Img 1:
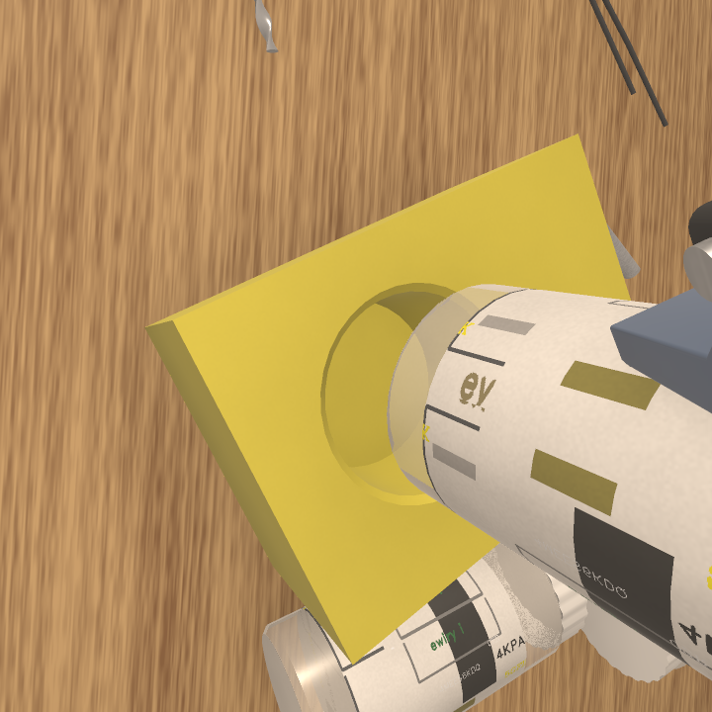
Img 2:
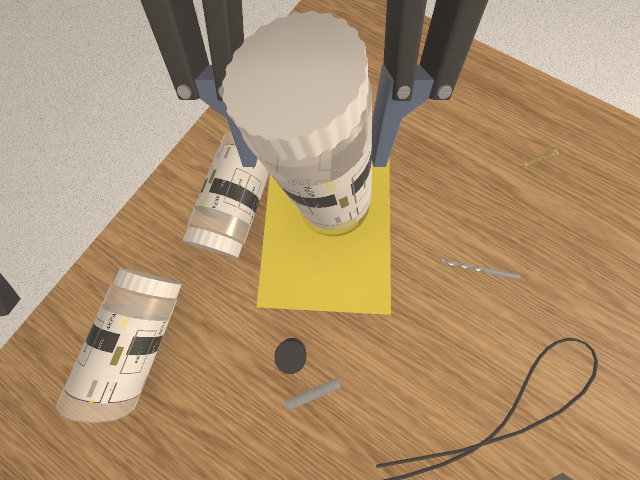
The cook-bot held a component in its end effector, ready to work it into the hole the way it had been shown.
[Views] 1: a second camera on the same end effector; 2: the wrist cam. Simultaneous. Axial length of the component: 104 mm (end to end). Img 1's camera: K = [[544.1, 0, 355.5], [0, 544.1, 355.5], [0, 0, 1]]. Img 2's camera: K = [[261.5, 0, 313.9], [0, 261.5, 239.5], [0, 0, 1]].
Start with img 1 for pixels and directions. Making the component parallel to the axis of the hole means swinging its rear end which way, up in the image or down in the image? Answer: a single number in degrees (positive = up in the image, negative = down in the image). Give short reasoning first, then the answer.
Leading end at [471, 392]
50 mm back along its center line: [695, 474]
If it were straight, that would be at [682, 420]
The difference has a component of 52.2 px down in the image
At about 6.58 px/mm, that's 52.2 / 6.58 = 7.9 mm
Its rear end leans asin(7.9 / 50) = 9° that way, so its leading end points up in the image
So: 9
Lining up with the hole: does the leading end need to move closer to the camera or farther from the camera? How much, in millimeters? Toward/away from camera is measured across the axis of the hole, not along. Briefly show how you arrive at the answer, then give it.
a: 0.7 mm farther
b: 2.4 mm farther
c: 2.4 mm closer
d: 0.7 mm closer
Img 1: leading end at [471, 392], hole at [423, 394]
Img 2: leading end at [334, 195], hole at [332, 199]
Let g be the gap along the axis, d the offset away from img 1's camera, and s the offset downward in img 1
s ≈ -2.2 mm
In img 1 it looks 10.8 mm out along the axis: 0.55 g + 0.83 d + 0.01 s = 10.8
In img 2 it looks 3.0 mm out along the axis: 0.37 g - 0.82 d + 0.44 s = 3.0
Solving: g = 16.0 mm, d = 2.4 mm
So: c
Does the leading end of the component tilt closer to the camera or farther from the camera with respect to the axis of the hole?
Closer
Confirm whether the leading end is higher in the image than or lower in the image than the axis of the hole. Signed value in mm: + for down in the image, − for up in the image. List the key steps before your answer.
Leading end at [471, 392], hole at [423, 394]
Gap along the axis ≈ 15.9 mm
Pushed straight in, it lands at [432, 387]
Its miss has a component of 8.4 px up in the image
Scale that way ≈ 3.89 px/mm
Offset = 8.4 / 3.89 = 2.2 mm
So: -2.2
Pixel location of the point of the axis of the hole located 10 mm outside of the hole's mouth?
[446, 397]
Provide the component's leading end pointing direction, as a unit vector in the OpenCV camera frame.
[-0.52, -0.20, 0.83]
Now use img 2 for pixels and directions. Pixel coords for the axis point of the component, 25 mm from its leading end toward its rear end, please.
[328, 180]
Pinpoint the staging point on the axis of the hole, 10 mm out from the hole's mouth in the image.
[333, 194]
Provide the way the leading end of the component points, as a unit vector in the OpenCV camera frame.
[0.21, 0.22, 0.95]
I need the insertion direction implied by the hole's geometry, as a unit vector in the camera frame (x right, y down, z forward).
[0.00, 0.22, 0.97]
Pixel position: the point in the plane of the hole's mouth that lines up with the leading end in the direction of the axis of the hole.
[332, 204]
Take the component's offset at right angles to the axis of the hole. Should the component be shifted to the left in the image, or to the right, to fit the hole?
It should be shifted to the left.
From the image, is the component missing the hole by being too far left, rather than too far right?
No
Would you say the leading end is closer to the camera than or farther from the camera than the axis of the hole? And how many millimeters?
3.2 mm closer
